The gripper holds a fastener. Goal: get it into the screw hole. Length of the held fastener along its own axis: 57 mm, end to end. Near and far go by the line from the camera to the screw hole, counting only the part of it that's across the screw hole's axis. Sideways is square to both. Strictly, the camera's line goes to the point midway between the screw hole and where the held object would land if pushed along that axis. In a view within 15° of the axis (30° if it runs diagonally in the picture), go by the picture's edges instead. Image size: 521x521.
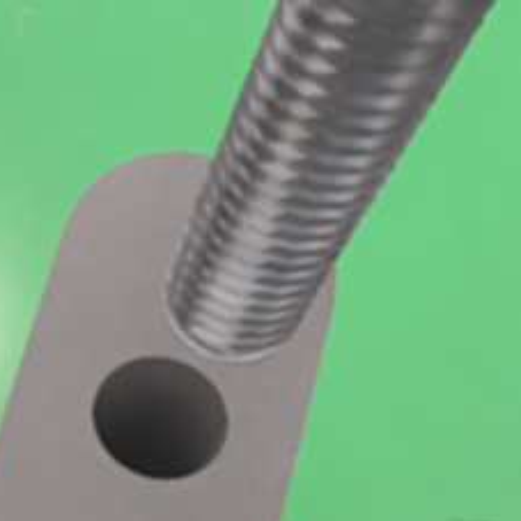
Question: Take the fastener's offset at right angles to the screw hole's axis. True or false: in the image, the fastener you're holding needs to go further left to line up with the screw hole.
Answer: True
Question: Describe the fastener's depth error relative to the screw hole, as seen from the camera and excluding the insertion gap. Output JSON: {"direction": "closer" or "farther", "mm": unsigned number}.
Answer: {"direction": "farther", "mm": 1.6}
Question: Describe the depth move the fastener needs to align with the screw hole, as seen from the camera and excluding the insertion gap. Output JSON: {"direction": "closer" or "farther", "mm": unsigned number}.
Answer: {"direction": "closer", "mm": 1.6}
